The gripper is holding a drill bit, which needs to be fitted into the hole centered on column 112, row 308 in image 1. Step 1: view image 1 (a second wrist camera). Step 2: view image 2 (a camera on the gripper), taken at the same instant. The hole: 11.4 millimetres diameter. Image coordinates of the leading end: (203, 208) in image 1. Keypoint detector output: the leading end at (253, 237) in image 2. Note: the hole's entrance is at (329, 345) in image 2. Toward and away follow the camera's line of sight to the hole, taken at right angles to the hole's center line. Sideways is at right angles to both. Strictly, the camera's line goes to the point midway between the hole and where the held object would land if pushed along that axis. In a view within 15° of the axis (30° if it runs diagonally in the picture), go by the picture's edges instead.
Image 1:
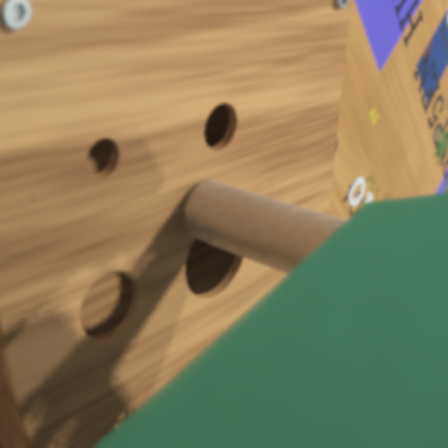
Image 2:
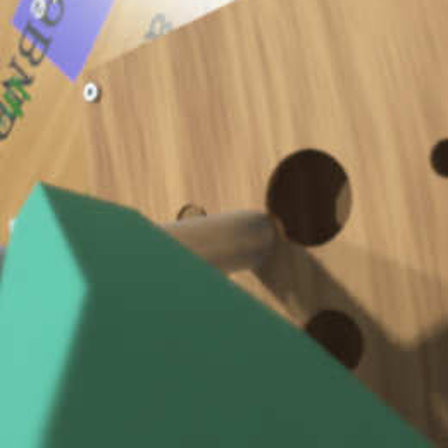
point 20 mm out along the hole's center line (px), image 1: (210, 371)
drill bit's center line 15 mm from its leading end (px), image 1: (272, 233)
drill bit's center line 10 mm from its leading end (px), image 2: (214, 246)
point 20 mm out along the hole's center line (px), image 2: (262, 378)
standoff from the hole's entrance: 0.6 mm
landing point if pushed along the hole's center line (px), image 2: (255, 237)
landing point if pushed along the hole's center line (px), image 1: (200, 207)
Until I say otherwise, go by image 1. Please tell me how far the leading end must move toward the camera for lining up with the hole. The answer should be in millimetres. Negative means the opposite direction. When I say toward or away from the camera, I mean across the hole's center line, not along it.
+7.8
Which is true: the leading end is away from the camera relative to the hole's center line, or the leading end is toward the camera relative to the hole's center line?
away
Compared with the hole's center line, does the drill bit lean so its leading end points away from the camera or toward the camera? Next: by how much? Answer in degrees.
6° away
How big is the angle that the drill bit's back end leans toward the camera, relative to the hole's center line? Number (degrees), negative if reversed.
+6
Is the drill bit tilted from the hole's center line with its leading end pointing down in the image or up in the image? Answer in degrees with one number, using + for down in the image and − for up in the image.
+3
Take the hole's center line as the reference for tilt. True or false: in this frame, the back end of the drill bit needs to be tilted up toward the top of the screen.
False
